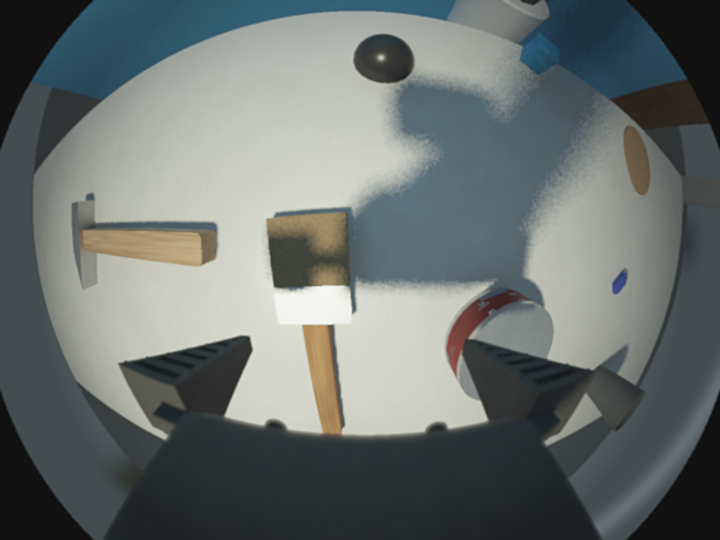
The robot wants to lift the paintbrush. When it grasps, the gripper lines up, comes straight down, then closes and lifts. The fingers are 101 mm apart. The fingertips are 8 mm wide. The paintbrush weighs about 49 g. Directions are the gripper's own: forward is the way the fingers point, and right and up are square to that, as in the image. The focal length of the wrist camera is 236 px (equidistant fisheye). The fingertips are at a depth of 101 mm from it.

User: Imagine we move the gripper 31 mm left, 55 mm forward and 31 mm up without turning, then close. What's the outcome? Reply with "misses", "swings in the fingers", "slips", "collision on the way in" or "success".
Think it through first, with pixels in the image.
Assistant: Open fingertips: (239, 256) and (389, 257)
Their height above the table: 8 mm
Way in: clear.
The fingers overlap it by 4 mm from their tips.
Width at the pads: 50 mm
Once gripped, the pads press on it head-on.
Weight: about 49 g
Center of mass: (316, 326), 50 mm horizontally from the middle of where it's gripped
The pads can hold that.
Answer: success

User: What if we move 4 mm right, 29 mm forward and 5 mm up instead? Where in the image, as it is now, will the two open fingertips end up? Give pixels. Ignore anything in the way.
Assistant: (277, 311) and (452, 313)
